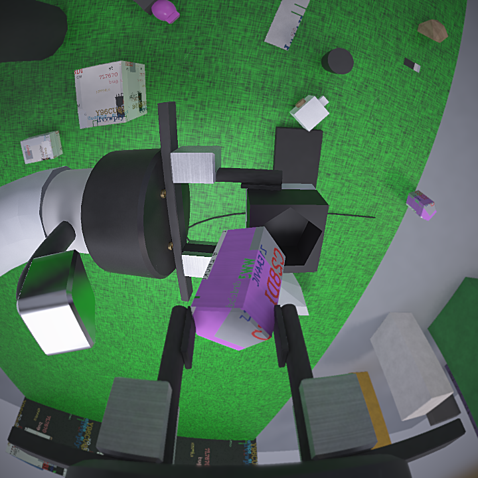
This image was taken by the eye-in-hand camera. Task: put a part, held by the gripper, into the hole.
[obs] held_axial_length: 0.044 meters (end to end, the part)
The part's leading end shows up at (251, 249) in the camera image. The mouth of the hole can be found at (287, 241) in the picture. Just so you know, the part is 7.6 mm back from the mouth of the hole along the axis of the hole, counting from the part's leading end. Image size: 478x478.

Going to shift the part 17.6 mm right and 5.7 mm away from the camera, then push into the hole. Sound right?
Not yet. Swing the part's back end 17° right and 6° toward the camera, pivoting on its leading end. Turn it 20° counterclockwise, as seen from its back end. Then make that move, and guide it straight in.
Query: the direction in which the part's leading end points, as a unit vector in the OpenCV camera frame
[0.23, -0.65, 0.73]
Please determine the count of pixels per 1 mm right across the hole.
2.0
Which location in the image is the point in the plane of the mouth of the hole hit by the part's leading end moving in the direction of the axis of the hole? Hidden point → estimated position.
(250, 240)
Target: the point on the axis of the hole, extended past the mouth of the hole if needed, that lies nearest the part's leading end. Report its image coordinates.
(290, 249)
